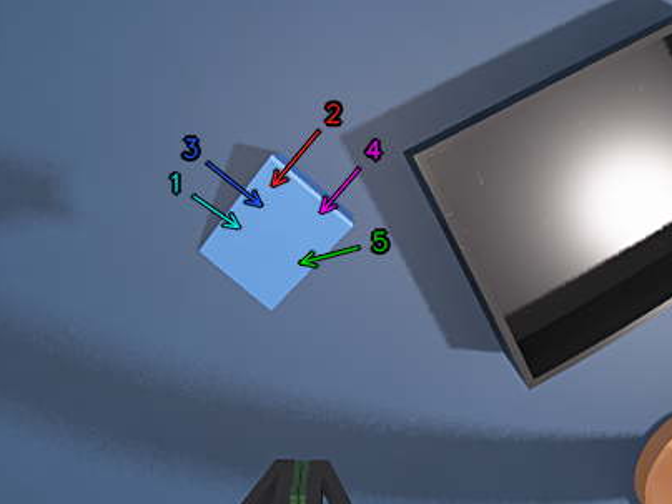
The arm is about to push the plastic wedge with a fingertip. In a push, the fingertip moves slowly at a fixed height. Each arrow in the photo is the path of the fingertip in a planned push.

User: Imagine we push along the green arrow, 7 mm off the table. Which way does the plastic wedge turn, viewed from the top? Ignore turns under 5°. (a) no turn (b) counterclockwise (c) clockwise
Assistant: c
